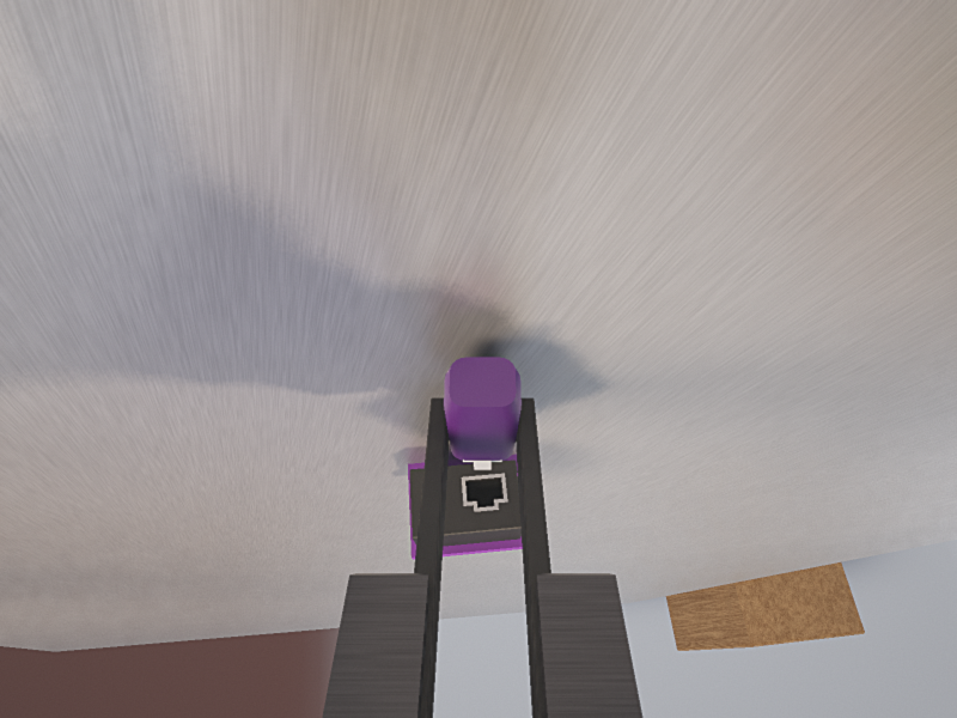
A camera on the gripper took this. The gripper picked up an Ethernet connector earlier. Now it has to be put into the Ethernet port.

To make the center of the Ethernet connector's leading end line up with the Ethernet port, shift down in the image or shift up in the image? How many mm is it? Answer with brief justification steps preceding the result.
Leading end at (482, 451), Ethernet port at (484, 489)
Gap along the axis ≈ 25.7 mm
Pushed straight in, it lands at (482, 474)
Its miss has a component of 15.3 px up in the image
Scale that way ≈ 2.92 px/mm
Offset = 15.3 / 2.92 = 5.2 mm
Final answer: 5.2 mm down
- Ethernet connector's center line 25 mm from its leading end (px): (482, 423)
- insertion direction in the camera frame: [0.00, 0.44, 0.90]
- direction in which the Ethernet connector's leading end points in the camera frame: [0.00, 0.44, 0.90]
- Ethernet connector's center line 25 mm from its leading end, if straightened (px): (482, 423)
